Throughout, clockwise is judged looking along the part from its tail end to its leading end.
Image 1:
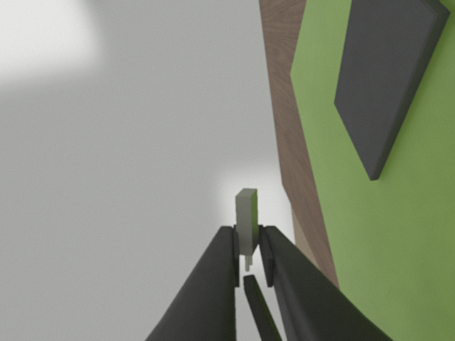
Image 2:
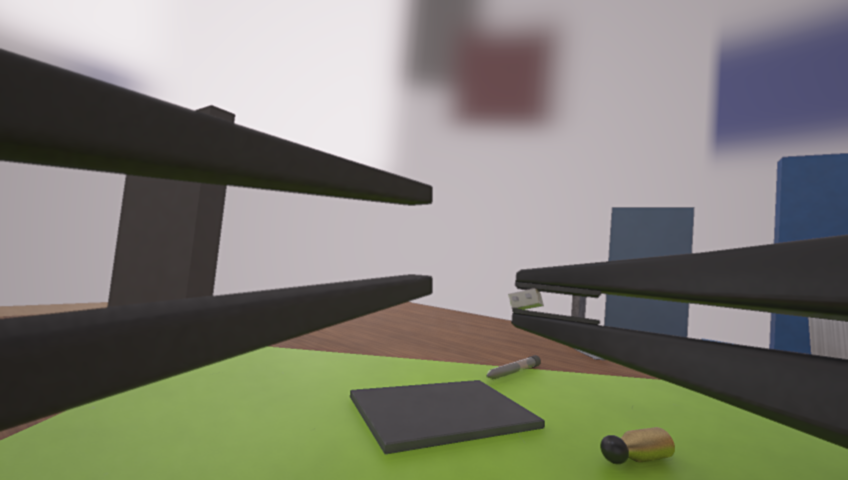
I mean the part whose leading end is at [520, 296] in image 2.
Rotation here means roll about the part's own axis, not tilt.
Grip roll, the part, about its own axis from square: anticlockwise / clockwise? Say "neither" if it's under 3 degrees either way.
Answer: Clockwise
